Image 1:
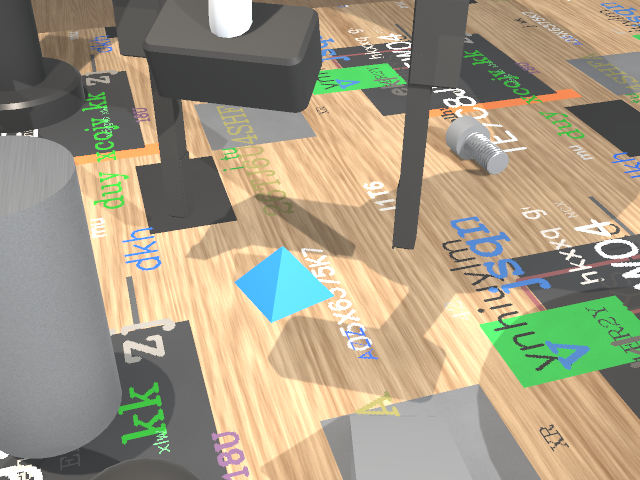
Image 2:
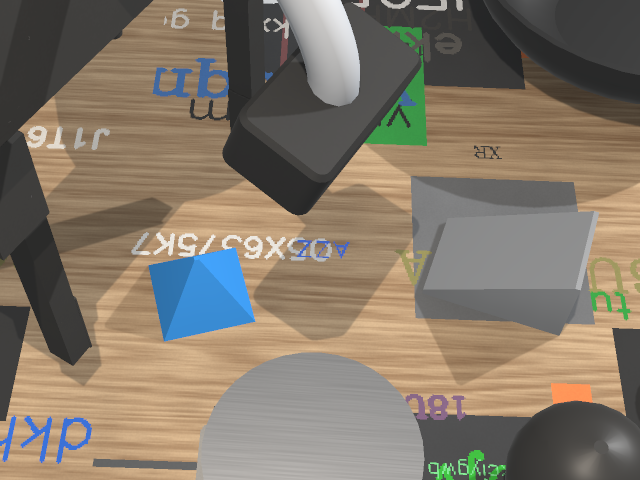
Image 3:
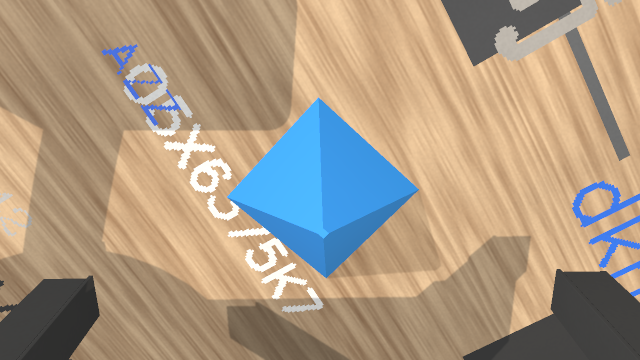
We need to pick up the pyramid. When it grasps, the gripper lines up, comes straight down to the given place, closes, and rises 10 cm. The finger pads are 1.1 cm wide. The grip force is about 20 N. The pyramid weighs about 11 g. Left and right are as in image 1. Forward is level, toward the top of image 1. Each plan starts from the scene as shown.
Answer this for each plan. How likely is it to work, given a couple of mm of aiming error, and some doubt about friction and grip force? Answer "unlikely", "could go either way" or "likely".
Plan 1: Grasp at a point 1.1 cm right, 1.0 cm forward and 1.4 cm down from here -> unlikely
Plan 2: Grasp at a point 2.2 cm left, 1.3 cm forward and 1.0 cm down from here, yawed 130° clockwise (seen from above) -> unlikely
